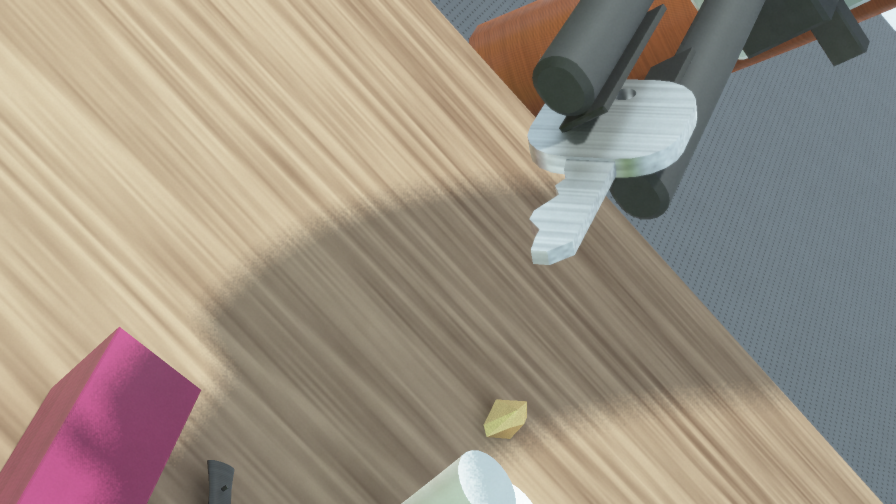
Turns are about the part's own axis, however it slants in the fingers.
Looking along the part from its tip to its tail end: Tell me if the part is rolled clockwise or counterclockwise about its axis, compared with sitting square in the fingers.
clockwise

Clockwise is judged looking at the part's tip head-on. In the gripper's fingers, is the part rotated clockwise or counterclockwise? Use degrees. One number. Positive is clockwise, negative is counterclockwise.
29
